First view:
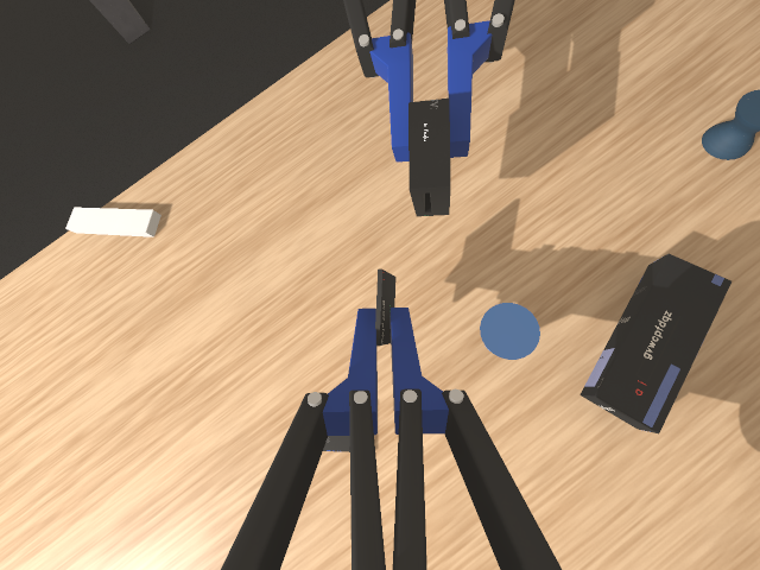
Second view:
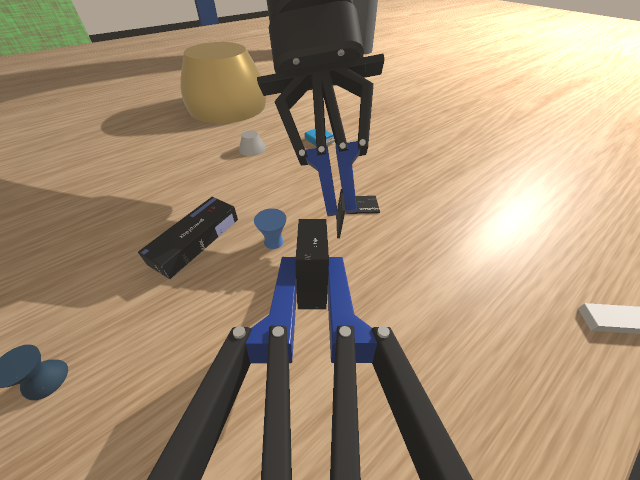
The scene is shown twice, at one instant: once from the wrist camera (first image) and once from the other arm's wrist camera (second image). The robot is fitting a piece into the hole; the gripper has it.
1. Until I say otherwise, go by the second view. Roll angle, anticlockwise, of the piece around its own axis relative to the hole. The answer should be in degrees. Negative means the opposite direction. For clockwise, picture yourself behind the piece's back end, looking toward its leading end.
5
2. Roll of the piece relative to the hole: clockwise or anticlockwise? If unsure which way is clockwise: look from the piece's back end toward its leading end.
Anticlockwise
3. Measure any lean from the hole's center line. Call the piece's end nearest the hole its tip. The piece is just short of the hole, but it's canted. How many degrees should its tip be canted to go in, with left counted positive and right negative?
-2°
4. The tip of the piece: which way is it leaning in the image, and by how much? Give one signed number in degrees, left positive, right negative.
2°
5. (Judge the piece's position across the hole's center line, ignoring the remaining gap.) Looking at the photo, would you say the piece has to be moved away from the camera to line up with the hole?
No
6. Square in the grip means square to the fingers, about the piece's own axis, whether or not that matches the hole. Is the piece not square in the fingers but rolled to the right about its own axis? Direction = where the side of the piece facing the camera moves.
Yes
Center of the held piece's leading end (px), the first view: (387, 273)
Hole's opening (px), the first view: (427, 203)
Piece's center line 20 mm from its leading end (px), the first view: (385, 317)
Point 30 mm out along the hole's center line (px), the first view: (427, 272)
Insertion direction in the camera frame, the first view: [0.00, -1.00, 0.10]
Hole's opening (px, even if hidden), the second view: (315, 243)
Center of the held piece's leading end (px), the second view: (341, 225)
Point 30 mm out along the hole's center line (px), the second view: (315, 217)
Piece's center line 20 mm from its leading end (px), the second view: (340, 210)
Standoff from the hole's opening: 29.2 mm
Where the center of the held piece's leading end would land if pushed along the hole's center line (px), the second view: (344, 251)
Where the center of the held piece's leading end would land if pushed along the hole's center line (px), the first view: (387, 210)
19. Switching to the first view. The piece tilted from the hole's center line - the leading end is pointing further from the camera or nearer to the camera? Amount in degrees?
0°
